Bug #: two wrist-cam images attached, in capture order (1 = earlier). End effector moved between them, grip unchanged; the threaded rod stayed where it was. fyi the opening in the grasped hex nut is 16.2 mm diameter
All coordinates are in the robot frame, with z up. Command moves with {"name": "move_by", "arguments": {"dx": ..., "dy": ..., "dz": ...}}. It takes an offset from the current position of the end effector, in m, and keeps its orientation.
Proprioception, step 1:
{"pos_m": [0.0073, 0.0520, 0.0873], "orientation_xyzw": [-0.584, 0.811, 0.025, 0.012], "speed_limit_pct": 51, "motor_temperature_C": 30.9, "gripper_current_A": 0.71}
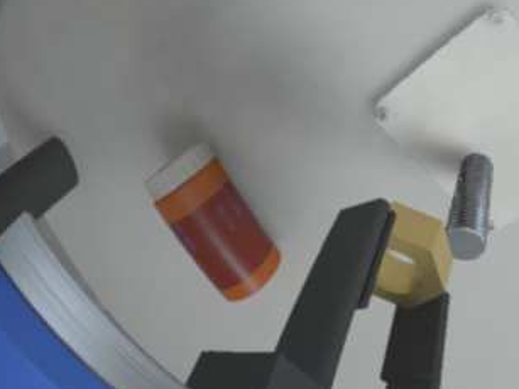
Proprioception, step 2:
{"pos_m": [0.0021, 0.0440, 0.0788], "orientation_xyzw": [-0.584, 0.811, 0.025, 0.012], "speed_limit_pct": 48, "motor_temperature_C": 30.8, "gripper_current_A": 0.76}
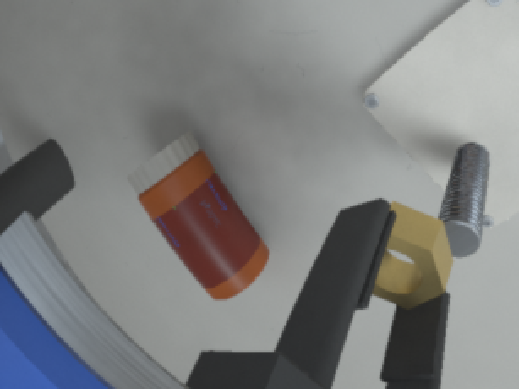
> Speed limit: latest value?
48%
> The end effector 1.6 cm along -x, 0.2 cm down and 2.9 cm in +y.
{"name": "move_by", "arguments": {"dx": -0.0160, "dy": 0.0290, "dz": -0.0020}}
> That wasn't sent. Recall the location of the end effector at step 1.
[0.0073, 0.0520, 0.0873]
